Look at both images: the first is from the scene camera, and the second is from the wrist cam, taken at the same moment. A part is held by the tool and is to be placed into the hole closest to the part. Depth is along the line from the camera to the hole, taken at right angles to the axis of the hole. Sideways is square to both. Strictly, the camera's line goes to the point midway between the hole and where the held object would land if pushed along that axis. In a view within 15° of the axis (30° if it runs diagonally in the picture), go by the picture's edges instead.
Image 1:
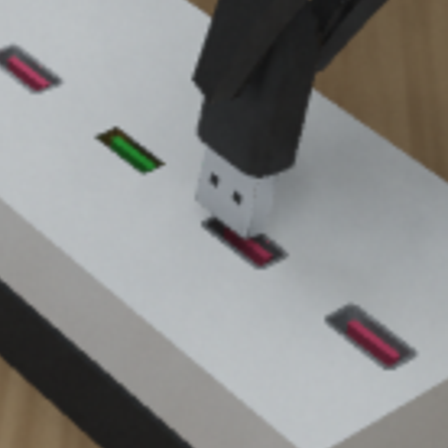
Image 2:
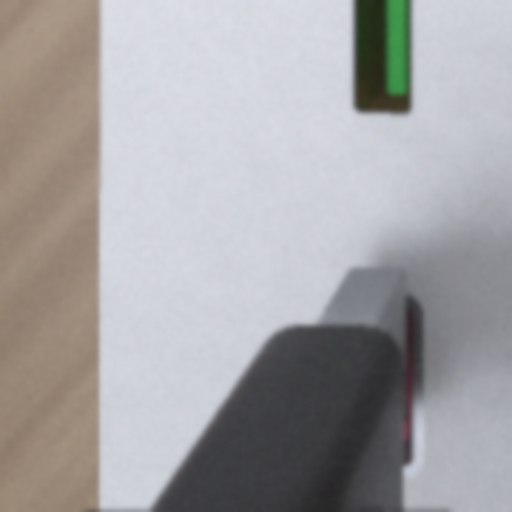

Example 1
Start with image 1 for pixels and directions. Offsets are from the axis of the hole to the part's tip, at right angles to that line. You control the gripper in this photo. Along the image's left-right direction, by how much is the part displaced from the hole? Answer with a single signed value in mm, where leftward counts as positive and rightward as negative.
+2.7 mm
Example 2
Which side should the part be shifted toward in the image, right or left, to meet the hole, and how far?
Right, 2.7 mm
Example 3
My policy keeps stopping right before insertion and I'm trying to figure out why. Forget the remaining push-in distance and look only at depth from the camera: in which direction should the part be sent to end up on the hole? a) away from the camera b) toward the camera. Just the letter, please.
b
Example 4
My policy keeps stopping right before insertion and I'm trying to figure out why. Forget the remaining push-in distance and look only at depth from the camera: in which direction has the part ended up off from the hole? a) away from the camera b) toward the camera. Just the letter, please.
a
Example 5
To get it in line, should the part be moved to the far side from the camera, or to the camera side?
To the camera side, 3.0 mm.
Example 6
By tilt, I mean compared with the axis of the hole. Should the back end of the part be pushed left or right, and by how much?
Left, 6°
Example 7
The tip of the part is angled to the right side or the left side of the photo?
It is angled to the left side.
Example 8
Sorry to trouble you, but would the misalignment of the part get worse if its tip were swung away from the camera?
No
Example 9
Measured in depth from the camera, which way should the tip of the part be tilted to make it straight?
Away from the camera
